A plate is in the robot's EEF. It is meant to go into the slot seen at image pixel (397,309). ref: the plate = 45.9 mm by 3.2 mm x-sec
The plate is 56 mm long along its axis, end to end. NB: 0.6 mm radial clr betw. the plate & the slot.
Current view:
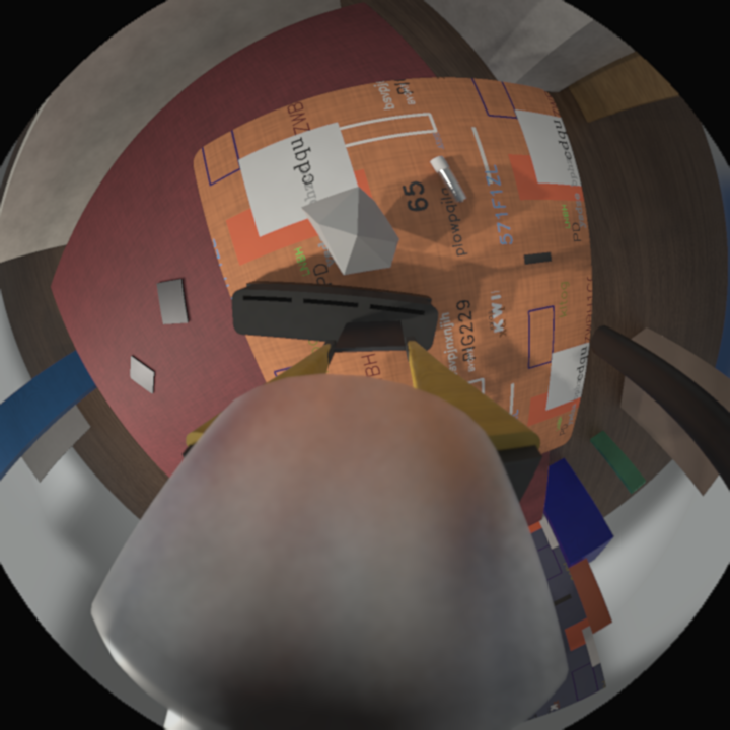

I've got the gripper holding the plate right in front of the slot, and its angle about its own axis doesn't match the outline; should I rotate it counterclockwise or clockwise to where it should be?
Rotate it 10° clockwise.

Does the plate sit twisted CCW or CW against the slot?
It sits twisted 10° CCW.

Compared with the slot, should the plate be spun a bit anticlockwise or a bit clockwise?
clockwise

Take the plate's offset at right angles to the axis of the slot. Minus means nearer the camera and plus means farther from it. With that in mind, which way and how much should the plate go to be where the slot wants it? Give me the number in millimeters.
-5.2 mm

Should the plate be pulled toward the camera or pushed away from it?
pulled

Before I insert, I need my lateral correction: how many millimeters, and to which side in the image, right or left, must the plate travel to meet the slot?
22.5 mm, right

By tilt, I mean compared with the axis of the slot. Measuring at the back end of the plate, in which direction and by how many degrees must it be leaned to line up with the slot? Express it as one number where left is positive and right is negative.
-4°

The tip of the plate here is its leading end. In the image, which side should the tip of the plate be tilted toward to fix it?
Left
